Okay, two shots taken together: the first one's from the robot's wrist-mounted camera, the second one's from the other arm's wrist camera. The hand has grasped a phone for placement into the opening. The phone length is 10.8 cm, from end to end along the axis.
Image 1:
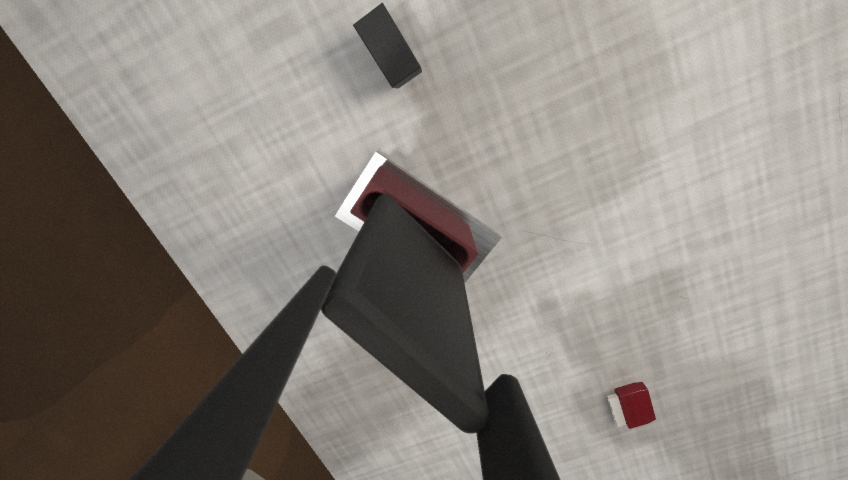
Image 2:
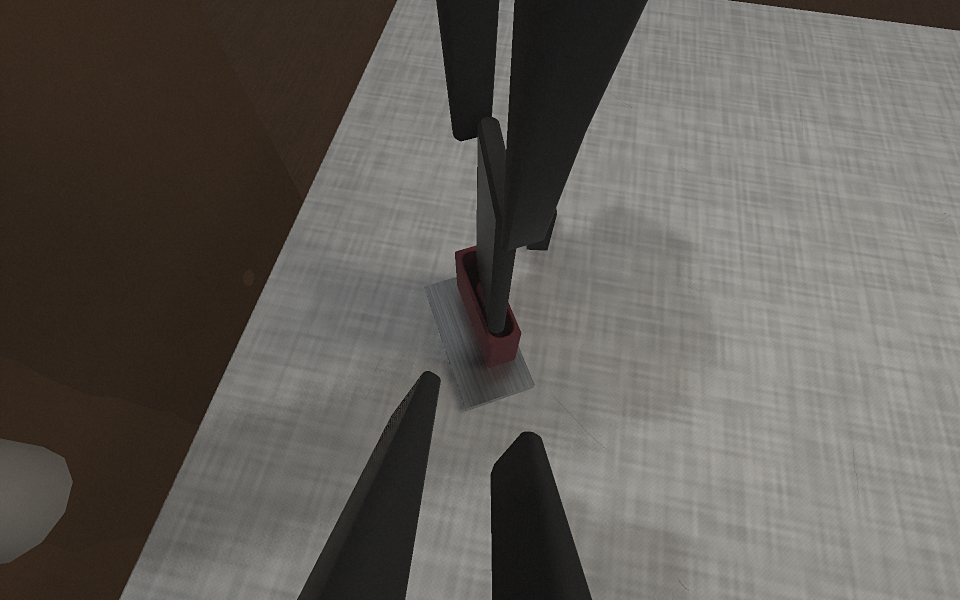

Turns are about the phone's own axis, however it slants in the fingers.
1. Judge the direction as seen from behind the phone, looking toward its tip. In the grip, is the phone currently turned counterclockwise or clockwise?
Clockwise
